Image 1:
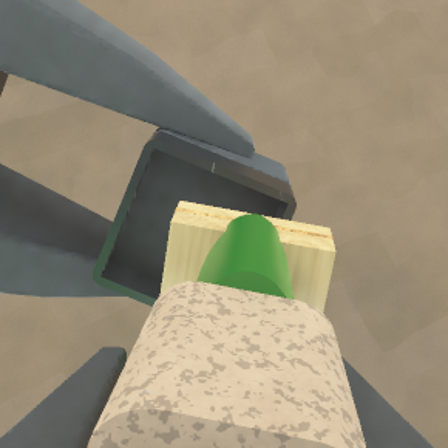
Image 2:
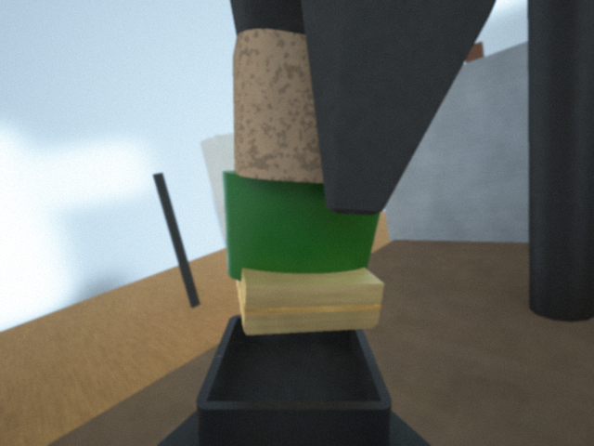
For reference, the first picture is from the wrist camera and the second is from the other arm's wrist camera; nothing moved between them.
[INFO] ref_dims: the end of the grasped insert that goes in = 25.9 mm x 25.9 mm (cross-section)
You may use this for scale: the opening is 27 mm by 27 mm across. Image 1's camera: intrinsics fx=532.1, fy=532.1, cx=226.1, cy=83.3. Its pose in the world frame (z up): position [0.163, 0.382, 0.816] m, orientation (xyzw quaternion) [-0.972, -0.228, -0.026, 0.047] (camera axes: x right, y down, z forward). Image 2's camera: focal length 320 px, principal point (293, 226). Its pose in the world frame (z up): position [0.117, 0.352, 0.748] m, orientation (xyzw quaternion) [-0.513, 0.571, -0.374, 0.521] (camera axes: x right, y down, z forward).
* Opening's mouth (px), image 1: (193, 240)
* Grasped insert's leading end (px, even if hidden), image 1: (242, 278)
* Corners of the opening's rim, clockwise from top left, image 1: (153, 147), (288, 203), (232, 330), (100, 276)
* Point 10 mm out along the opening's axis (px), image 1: (188, 264)
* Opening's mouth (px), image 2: (293, 350)
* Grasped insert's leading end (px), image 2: (296, 301)
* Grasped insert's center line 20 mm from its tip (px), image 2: (305, 213)
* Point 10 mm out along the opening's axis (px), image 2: (293, 303)
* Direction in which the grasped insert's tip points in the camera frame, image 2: [-0.08, 0.97, 0.23]
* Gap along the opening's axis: 5.7 mm
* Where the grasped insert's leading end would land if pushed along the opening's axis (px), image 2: (296, 324)
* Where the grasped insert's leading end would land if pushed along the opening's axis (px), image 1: (242, 264)
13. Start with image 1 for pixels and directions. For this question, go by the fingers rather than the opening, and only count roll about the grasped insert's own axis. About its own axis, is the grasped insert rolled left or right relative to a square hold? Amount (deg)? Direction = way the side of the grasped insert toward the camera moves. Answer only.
7° right
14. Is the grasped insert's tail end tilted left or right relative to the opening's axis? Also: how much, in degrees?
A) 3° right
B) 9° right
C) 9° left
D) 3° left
D
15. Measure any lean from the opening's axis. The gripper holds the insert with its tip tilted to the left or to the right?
The tip is tilted to the right.
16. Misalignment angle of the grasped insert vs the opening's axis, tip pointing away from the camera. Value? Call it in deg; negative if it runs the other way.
-4
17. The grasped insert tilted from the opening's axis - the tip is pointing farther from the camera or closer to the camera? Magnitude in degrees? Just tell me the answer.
4° closer
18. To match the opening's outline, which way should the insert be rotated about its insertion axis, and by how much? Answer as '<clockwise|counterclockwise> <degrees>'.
clockwise 13
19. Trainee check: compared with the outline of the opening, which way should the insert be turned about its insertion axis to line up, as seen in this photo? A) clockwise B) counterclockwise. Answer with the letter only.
A
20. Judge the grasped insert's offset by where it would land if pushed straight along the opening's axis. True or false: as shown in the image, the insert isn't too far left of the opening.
True
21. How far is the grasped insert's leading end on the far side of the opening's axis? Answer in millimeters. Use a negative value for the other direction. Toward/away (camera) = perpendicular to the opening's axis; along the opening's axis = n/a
3.7
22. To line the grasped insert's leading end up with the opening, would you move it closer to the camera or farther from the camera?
Closer
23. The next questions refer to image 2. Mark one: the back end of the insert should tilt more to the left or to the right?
left
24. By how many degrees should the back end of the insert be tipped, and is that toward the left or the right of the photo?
5°, toward the left.
